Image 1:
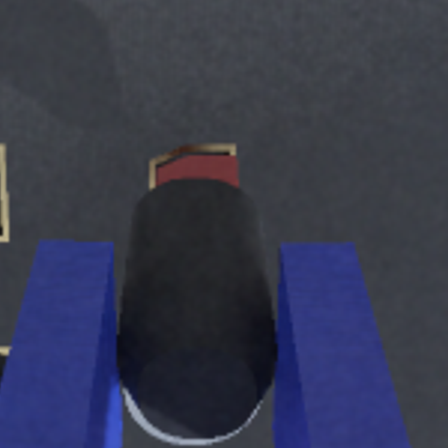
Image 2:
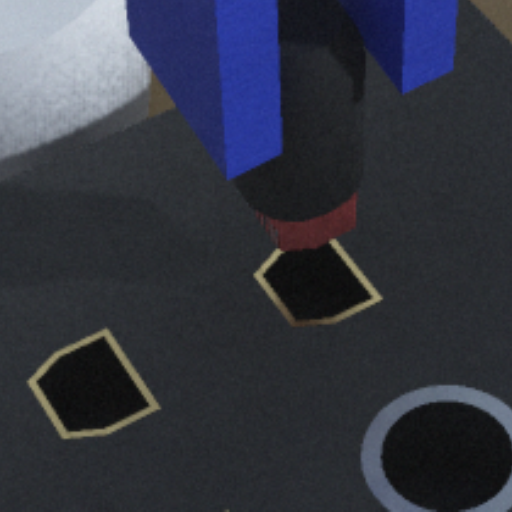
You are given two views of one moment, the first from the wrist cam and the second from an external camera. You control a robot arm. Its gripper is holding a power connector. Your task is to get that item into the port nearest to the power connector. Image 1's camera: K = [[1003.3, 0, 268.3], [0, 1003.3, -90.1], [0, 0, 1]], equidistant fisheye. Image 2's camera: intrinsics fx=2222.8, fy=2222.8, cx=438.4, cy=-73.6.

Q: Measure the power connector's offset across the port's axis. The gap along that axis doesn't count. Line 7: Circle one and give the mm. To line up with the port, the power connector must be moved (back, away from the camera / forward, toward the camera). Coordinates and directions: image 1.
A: Back, away from the camera, 3 mm
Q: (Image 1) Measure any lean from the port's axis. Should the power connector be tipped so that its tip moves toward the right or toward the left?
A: Its tip should move toward the left.
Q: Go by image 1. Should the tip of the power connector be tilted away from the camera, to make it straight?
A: Yes
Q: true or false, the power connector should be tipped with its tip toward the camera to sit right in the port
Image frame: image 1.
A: false
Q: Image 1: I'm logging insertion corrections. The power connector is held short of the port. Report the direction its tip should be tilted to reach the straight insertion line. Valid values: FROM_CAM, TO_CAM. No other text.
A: FROM_CAM
